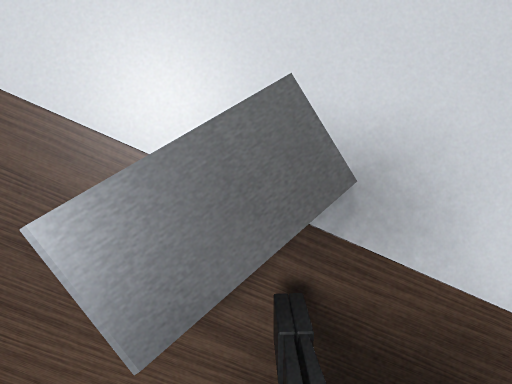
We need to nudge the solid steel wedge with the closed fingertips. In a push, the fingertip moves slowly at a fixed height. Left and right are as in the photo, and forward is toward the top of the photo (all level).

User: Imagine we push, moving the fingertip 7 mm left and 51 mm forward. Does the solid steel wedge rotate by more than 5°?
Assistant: Yes.

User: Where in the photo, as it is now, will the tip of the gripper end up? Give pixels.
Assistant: (268, 180)

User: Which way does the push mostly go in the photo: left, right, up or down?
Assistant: up

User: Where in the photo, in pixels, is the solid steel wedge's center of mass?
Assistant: (196, 215)

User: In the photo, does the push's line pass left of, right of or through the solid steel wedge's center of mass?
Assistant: Right of it
